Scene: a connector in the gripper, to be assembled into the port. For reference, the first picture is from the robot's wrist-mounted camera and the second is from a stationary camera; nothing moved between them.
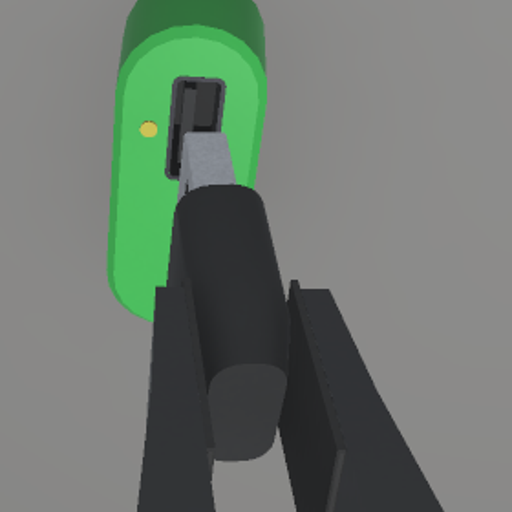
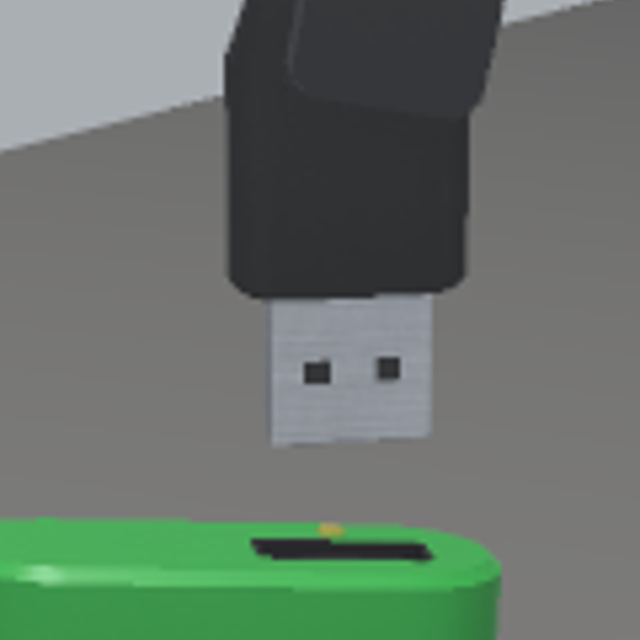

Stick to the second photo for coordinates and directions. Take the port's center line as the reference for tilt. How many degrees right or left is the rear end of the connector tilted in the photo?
3° left.

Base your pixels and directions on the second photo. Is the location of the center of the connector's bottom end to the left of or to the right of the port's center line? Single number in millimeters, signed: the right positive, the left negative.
-0.2

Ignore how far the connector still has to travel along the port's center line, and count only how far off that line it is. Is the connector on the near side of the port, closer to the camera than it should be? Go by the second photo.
Yes

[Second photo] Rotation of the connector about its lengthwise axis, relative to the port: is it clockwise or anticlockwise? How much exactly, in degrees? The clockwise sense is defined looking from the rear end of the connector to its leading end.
0°

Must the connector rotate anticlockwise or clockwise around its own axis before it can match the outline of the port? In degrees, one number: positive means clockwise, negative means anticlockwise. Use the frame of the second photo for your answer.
0

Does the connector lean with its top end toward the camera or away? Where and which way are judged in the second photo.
toward
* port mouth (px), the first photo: [194, 130]
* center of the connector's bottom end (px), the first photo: [199, 176]
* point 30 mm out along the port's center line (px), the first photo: [188, 289]
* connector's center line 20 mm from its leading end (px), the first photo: [222, 302]
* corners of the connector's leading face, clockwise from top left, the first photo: [184, 131], [226, 130], [214, 219], [174, 219]
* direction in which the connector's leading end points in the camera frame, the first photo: [-0.03, -0.75, 0.66]
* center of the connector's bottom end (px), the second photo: [347, 432]
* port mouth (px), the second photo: [342, 550]
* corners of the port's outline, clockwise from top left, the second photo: [255, 540], [417, 544], [429, 559], [265, 556]
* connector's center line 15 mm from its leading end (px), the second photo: [347, 241]
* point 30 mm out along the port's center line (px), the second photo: [367, 155]
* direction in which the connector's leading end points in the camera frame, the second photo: [-0.01, 0.94, 0.35]
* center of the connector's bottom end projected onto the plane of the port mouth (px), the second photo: [339, 552]
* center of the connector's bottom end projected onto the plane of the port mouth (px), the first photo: [201, 133]
